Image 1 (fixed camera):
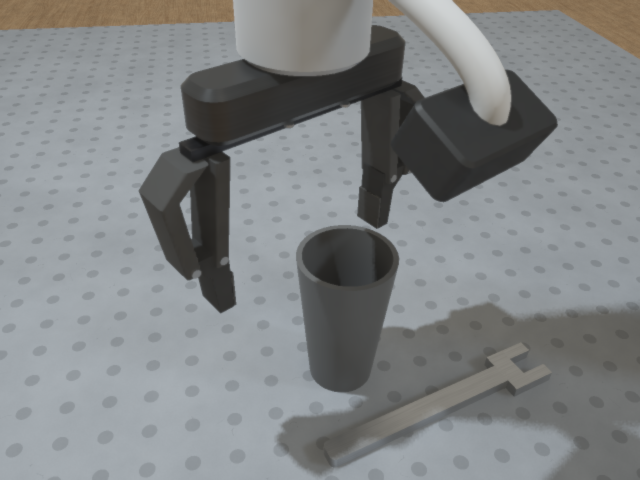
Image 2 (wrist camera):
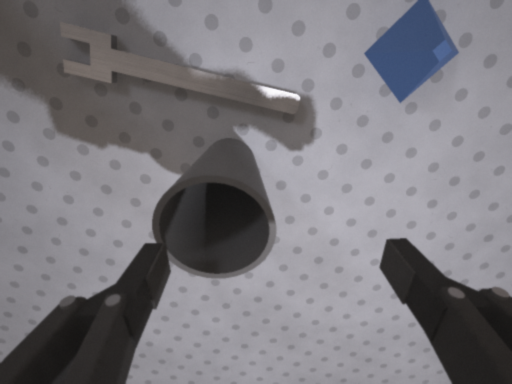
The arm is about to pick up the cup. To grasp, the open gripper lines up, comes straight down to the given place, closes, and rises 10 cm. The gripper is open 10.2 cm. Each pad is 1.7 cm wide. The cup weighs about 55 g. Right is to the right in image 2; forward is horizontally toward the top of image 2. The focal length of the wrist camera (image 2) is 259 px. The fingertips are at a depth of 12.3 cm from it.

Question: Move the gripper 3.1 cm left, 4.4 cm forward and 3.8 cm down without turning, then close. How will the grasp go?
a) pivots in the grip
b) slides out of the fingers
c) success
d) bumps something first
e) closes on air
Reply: b

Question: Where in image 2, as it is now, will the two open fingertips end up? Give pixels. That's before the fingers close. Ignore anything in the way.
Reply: (118, 145) and (310, 142)

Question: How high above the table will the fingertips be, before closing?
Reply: 7.6 cm

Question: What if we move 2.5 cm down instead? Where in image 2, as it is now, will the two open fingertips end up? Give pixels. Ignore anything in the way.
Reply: (181, 227) and (362, 224)

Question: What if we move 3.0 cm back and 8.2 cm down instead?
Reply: (203, 219) and (328, 216)

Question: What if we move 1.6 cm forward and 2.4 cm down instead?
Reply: (176, 203) and (368, 199)

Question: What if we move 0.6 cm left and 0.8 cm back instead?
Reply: (158, 271) and (366, 267)

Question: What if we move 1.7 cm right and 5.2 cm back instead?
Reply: (213, 329) and (392, 325)

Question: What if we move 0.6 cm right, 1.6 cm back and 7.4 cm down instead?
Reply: (207, 209) and (341, 206)

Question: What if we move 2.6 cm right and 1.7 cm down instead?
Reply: (226, 235) and (416, 232)

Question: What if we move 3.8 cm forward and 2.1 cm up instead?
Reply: (134, 210) and (433, 204)
